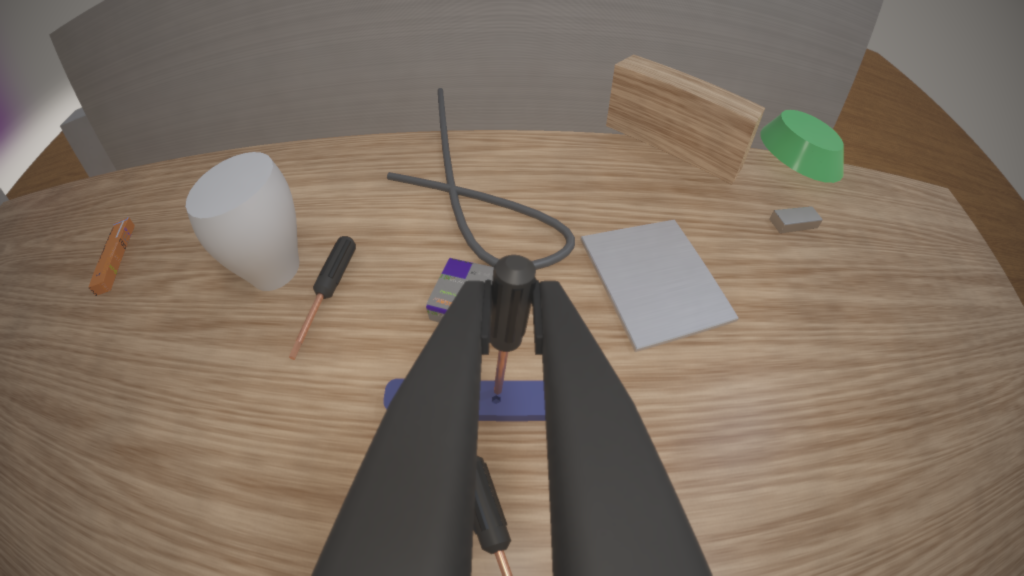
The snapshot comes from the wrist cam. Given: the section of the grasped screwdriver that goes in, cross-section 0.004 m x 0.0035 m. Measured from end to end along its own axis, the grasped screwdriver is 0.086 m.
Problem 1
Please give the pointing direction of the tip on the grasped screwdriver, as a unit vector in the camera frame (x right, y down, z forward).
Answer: [-0.09, 0.64, 0.76]
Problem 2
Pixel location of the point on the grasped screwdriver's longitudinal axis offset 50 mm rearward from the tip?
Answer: [506, 330]
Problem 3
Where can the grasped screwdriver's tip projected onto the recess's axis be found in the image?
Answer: [495, 398]
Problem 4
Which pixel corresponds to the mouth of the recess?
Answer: [495, 399]
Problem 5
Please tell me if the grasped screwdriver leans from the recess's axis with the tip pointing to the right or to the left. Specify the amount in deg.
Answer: Left, 6°
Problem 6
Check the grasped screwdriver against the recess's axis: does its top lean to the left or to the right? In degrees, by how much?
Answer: Right, 6°
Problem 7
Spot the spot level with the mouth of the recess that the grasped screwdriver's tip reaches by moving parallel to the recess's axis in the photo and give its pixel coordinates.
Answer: [497, 391]
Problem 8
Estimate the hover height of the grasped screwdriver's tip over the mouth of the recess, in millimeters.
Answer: 0.3 mm
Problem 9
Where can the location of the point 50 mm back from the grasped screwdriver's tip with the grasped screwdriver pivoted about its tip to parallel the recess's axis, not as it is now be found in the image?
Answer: [493, 334]
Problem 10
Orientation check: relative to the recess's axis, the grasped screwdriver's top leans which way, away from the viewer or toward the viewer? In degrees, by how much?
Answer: Away, 2°
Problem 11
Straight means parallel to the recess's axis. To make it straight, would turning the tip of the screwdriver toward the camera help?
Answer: No
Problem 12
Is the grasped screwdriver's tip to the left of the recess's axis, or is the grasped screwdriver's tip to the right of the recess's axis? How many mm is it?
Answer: Right, 1.1 mm
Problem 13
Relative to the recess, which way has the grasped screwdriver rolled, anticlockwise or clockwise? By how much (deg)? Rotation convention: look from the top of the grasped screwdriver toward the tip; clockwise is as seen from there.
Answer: Hard to tell from this view: probably between 10° clockwise and 20° anticlockwise. I'd look again from closer, or from another side.
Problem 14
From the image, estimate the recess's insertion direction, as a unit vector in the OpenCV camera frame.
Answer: [0.00, 0.61, 0.79]
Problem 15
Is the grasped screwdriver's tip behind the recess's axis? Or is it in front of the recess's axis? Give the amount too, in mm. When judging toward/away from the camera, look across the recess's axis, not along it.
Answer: Behind, 3.8 mm
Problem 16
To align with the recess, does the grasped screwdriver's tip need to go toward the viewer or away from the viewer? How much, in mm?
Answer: Toward, 3.8 mm
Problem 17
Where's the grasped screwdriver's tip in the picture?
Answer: [497, 391]
